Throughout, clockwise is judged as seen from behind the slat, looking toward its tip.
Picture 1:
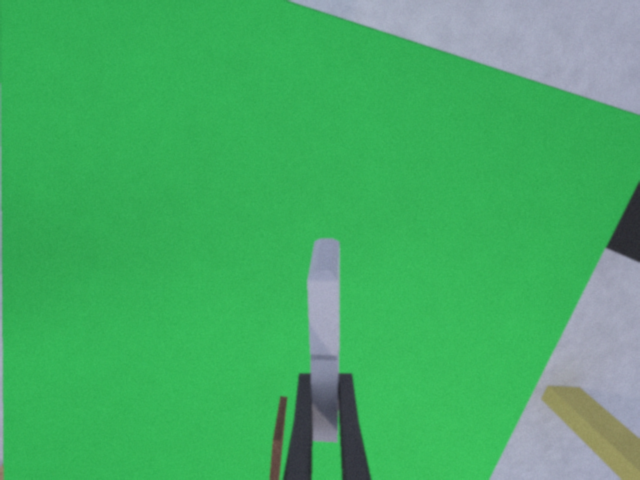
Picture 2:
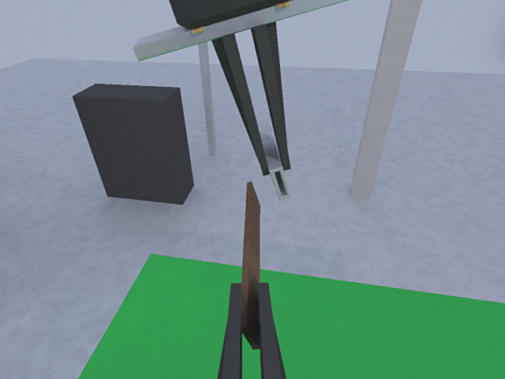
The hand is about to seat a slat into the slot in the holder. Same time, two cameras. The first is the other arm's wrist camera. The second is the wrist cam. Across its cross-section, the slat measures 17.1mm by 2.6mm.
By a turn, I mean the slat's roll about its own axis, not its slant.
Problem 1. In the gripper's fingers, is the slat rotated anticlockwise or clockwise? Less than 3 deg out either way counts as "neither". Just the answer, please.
Anticlockwise
